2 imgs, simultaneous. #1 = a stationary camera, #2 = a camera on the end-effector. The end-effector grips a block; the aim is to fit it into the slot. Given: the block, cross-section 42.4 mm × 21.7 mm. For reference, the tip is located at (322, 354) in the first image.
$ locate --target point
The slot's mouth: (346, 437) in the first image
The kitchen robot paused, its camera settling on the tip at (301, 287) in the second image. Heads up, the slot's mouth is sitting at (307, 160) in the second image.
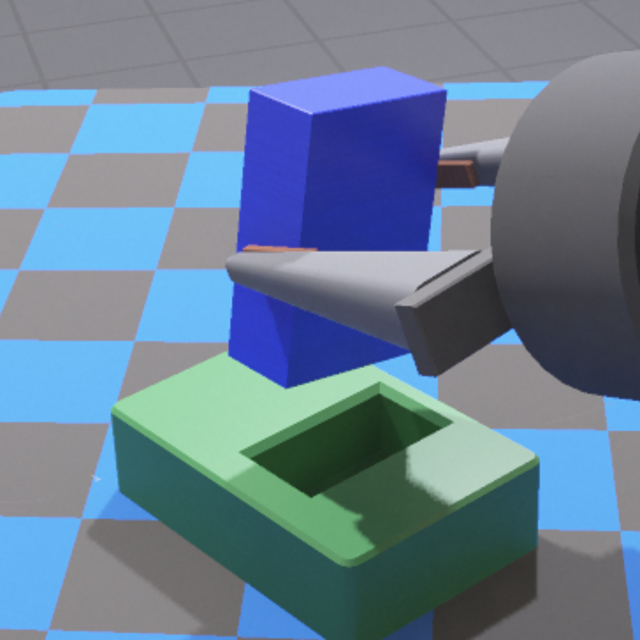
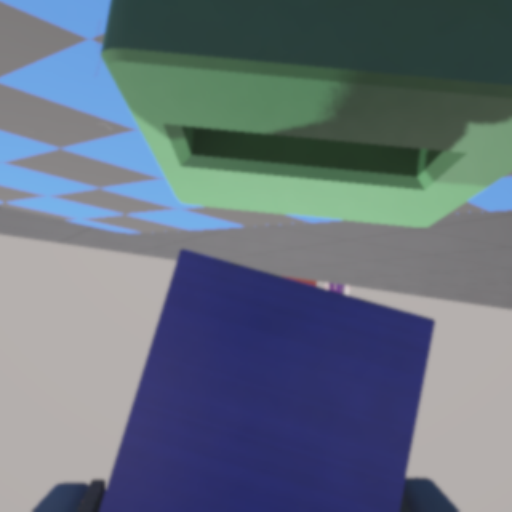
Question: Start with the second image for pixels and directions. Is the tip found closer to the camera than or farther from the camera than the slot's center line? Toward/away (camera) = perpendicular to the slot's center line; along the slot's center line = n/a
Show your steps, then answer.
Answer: The second image: tip at (301, 287), slot at (307, 160)
The first image: tip at (322, 354), slot at (346, 437)
Let g be the gap along the axis, d the offset away from the second image's camera, and s the offset to the right in the second image
s ≈ 0.7 mm
In the second image it looks 22.5 mm out along the axis: 0.97 g + 0.26 d = 22.5
In the first image it looks -5.4 mm across the axis (right is positive): -0.7 d - 0.71 s = -5.4
Solving: g = 21.3 mm, d = 7.0 mm
=> farther
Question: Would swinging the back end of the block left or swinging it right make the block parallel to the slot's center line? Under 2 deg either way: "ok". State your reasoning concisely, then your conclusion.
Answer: Tip at (301, 287)
30 mm back along its center line: (256, 469)
If it were straight, that would be at (287, 475)
The difference has a component of 31.4 px left
At about 6.13 px/mm, that's 31.4 / 6.13 = 5.1 mm
Its back end leans asin(5.1 / 30) = 10° that way, so its tip points right
=> right
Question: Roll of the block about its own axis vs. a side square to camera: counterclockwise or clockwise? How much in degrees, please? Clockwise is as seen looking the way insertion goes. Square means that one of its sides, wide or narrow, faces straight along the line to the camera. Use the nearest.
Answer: 3 deg clockwise
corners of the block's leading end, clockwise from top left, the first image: (227, 356), (355, 322), (414, 352), (285, 390)
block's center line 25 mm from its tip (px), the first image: (331, 260)
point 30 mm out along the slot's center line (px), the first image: (343, 333)
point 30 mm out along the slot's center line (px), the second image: (293, 337)
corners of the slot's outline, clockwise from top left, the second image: (176, 128), (451, 155), (417, 187), (189, 165)
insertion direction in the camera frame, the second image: [0.10, -0.95, 0.30]
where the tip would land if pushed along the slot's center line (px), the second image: (310, 170)
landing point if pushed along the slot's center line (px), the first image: (324, 427)
